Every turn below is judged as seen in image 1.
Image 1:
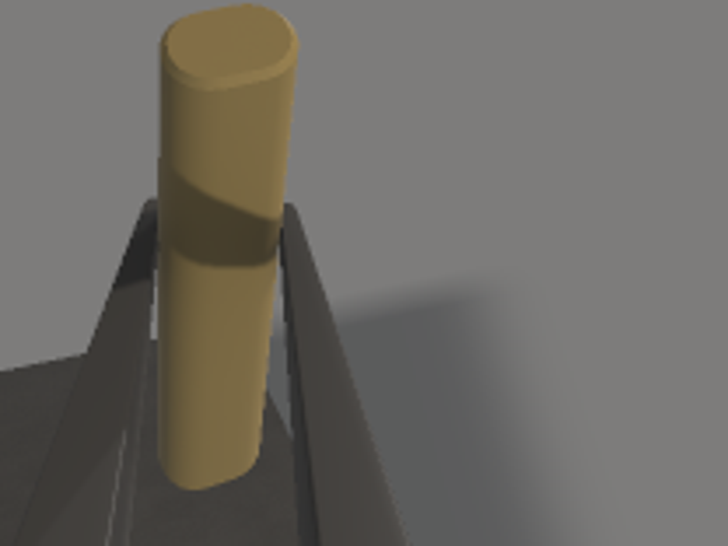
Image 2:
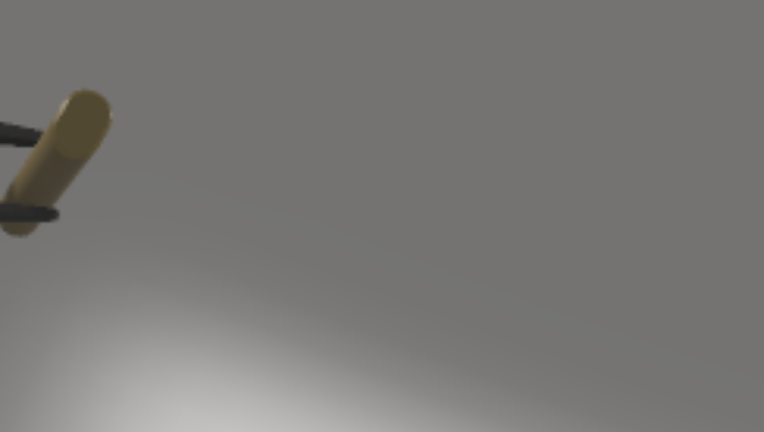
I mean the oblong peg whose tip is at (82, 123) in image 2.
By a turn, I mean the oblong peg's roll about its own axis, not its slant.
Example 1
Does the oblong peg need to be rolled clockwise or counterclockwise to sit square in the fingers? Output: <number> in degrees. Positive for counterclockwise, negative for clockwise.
-18.3
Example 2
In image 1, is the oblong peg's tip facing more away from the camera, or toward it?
away
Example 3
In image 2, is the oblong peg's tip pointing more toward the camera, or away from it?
toward
